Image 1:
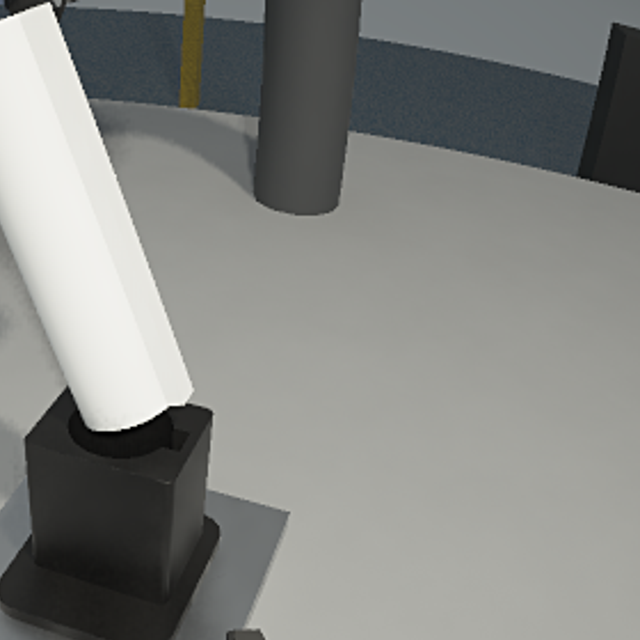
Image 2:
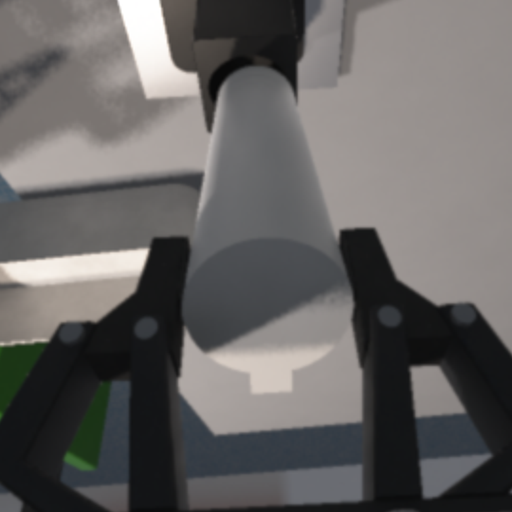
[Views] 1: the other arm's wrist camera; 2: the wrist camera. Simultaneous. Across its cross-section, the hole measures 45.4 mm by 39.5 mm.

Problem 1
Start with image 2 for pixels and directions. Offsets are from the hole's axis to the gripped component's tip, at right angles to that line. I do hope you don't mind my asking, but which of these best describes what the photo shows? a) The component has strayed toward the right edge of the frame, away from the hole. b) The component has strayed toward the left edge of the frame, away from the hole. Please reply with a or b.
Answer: a

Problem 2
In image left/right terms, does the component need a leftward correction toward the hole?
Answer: Yes

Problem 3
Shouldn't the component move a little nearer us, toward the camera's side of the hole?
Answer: Yes

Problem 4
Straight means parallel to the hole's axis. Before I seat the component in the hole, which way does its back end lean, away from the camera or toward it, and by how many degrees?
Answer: Toward the camera, by 23 degrees.

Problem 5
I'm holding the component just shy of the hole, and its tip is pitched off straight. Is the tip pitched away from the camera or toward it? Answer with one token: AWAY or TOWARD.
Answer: AWAY

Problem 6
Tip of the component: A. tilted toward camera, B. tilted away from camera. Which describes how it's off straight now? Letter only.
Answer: B
